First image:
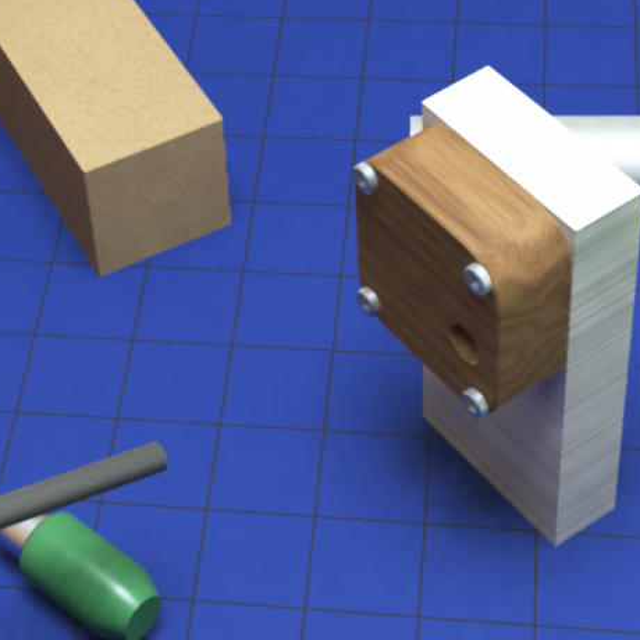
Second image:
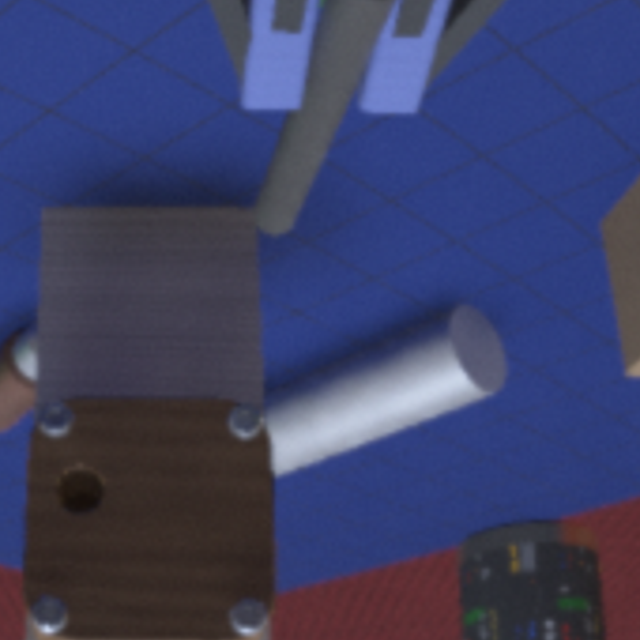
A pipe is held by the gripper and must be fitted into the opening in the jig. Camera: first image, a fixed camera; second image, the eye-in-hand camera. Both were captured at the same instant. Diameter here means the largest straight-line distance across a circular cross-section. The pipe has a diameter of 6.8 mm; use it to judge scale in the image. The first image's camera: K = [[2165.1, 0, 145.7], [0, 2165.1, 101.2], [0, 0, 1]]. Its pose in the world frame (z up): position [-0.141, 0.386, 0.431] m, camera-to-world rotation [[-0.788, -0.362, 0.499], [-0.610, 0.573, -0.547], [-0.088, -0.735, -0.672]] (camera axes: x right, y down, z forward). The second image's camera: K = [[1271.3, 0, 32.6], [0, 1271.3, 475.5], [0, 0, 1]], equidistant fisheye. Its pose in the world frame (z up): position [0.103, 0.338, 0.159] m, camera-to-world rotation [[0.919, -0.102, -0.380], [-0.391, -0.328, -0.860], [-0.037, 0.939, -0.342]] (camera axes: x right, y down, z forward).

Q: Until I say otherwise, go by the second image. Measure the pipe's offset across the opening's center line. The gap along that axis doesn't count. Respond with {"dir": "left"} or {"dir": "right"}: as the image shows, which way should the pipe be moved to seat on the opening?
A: {"dir": "left"}

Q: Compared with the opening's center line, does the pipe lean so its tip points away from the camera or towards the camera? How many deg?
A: 15.2 degrees away

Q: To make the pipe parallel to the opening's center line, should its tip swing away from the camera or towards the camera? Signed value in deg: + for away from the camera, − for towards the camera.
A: -15.2
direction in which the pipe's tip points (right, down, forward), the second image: [0.07, 0.08, 0.99]
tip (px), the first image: (158, 456)
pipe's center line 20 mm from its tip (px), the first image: (82, 483)
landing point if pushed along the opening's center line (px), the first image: (371, 332)

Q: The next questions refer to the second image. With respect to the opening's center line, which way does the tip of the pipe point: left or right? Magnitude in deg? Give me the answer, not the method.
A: 1.6 degrees left

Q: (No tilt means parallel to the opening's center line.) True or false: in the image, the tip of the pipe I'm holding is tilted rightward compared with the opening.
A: False
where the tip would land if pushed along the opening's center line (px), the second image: (245, 370)
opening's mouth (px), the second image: (80, 489)
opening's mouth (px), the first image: (463, 343)
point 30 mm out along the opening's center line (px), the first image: (351, 410)

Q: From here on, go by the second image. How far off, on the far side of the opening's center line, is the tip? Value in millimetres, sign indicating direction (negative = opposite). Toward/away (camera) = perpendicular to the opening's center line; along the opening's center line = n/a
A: 27.7

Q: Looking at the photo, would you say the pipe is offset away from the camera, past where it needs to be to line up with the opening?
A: Yes
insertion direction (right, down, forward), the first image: [0.83, -0.43, 0.36]
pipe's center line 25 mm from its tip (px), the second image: (294, 164)
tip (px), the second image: (274, 214)
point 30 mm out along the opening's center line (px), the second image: (73, 431)
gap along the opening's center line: 59.3 mm

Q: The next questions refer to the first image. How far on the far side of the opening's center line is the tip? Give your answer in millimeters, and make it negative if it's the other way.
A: 39.8
